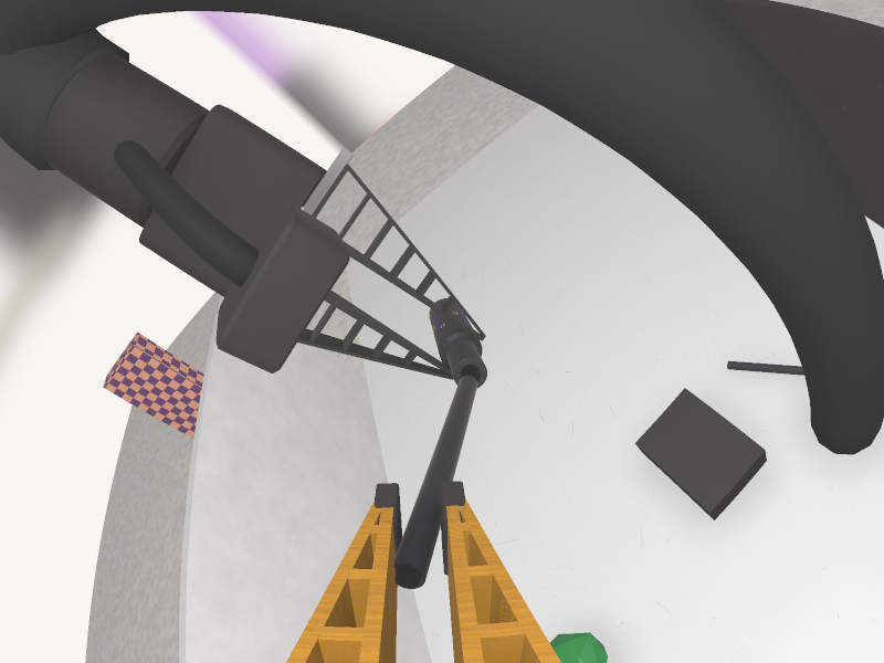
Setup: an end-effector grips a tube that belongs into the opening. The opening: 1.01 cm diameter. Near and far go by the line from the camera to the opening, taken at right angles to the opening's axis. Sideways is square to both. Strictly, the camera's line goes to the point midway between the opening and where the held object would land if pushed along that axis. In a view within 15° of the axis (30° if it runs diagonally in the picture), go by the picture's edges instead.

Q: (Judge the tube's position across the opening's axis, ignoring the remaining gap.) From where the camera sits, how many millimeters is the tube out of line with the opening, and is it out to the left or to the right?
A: 2.6 mm, to the left
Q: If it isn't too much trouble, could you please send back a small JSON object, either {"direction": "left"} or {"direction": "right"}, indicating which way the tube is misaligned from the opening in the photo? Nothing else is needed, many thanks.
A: {"direction": "left"}
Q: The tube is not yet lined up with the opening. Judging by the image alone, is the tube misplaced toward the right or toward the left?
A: Toward the left
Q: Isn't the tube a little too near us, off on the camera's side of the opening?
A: No
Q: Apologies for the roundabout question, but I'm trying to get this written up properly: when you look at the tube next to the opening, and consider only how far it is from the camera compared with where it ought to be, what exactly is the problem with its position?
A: It's too far from the camera
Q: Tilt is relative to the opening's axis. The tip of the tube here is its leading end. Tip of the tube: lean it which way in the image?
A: Left
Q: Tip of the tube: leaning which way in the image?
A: Right
